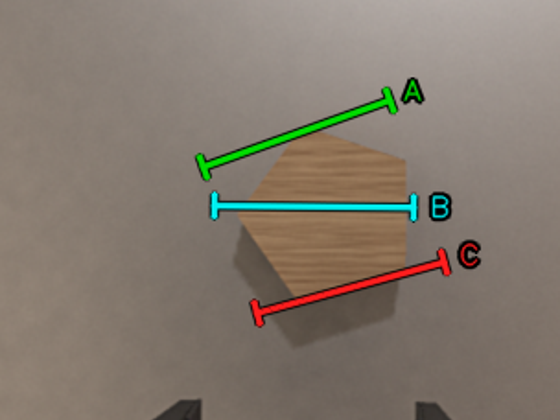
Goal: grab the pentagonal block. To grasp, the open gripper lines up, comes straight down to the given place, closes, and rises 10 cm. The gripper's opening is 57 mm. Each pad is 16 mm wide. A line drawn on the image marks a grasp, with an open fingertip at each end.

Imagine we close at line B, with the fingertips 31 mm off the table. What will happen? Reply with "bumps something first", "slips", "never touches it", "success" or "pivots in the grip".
never touches it
